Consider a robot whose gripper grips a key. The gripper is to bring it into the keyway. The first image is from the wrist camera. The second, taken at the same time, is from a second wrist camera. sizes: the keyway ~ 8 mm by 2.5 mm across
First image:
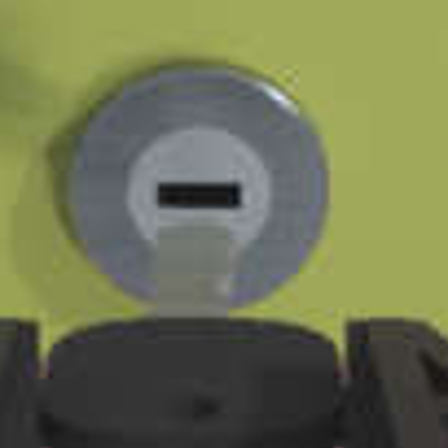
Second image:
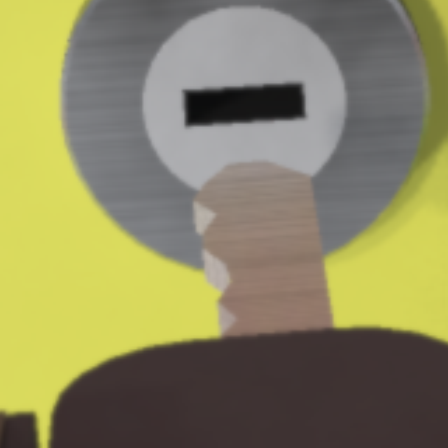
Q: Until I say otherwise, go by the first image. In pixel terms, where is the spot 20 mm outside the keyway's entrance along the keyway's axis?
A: (200, 273)
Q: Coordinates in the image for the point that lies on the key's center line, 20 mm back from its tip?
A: (196, 313)
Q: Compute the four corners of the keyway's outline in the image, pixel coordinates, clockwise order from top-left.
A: (156, 181), (242, 182), (242, 208), (156, 207)
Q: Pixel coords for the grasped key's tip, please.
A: (200, 231)
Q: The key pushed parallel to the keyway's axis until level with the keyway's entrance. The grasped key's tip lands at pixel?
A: (199, 187)
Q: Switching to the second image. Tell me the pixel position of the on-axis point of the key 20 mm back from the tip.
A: (261, 319)
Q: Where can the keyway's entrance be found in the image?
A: (244, 104)
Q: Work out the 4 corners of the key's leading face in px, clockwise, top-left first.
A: (228, 163), (264, 160), (267, 190), (231, 193)
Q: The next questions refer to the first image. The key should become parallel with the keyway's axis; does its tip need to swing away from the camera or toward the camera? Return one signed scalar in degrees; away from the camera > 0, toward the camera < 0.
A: -1
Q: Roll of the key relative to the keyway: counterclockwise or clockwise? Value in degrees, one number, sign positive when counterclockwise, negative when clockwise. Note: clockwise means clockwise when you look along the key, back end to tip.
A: 1
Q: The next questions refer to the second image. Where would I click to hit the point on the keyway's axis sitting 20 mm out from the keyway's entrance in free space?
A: (249, 216)
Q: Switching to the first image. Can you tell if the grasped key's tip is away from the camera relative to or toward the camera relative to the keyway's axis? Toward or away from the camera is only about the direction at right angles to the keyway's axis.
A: Toward
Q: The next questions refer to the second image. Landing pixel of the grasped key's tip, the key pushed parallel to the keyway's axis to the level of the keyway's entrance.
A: (245, 114)
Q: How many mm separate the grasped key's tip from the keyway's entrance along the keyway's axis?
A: 12 mm
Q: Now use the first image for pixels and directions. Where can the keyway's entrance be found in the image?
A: (199, 194)
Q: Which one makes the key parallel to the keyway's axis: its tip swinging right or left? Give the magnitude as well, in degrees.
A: 1 degree left
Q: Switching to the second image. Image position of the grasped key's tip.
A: (248, 177)
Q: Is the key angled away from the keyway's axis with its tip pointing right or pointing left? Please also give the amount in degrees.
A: 1 degree left
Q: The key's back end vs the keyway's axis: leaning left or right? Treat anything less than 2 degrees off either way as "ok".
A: ok
